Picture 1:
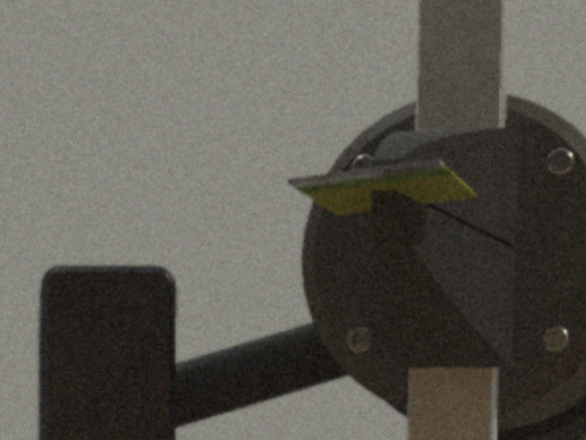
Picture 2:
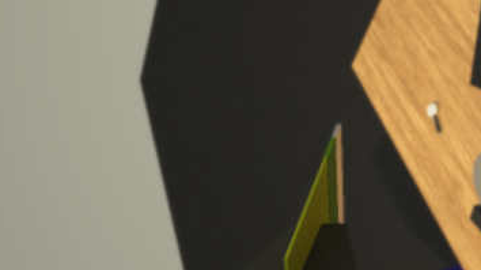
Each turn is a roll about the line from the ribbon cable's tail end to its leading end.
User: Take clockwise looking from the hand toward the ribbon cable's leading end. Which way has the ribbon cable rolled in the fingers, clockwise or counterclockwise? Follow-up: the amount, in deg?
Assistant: clockwise, 5.7°
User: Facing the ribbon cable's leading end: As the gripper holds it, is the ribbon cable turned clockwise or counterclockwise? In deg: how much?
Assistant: counterclockwise, 5.7°
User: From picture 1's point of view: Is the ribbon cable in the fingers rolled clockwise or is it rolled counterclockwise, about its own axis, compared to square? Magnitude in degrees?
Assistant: counterclockwise, 5.7°
